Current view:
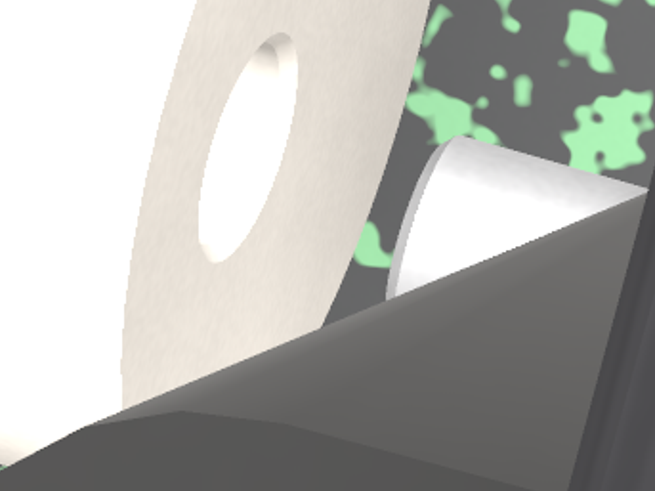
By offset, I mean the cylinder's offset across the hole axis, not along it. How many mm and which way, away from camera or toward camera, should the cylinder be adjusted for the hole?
1 mm away from the camera.

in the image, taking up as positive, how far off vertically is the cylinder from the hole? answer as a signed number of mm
-2 mm
